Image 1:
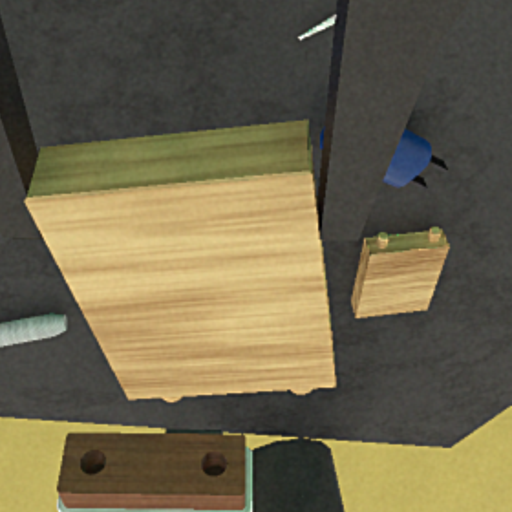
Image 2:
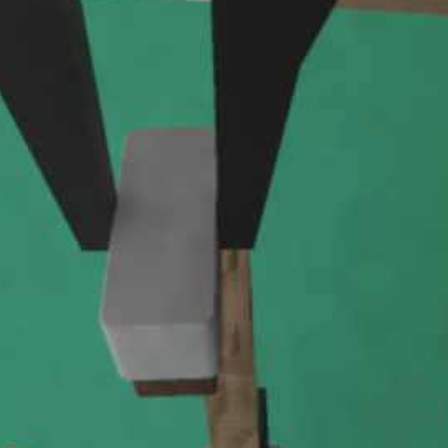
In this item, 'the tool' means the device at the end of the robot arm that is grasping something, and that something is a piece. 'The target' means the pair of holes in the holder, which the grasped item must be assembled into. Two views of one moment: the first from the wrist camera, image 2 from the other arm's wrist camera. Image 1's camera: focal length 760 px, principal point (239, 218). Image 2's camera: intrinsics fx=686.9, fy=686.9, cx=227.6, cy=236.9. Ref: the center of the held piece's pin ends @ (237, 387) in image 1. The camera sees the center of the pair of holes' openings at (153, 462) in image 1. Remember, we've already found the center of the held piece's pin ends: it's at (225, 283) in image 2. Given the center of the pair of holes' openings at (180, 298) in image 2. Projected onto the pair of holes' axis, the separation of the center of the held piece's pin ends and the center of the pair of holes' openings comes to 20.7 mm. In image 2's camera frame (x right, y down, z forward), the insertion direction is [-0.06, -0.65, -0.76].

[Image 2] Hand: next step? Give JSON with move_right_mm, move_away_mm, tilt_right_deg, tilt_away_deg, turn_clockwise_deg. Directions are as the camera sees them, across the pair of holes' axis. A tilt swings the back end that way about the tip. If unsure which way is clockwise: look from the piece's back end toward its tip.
{"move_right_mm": -9.7, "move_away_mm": -17.5, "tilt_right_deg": 1, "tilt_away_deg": 8, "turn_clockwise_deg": 0}
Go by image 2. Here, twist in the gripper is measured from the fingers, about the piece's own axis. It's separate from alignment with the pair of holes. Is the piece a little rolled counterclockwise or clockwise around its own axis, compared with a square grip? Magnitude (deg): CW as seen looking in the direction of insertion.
0°
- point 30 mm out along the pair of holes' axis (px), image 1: (139, 396)
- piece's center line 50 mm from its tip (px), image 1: (189, 231)
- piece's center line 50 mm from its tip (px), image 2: (236, 410)
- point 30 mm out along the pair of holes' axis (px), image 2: (195, 376)
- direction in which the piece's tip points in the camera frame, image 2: [-0.06, -0.75, -0.66]
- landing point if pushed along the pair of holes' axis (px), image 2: (219, 224)
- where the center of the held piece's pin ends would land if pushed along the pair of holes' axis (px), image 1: (237, 433)
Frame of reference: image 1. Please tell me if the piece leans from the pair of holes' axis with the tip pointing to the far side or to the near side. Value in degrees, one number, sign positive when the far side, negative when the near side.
-1
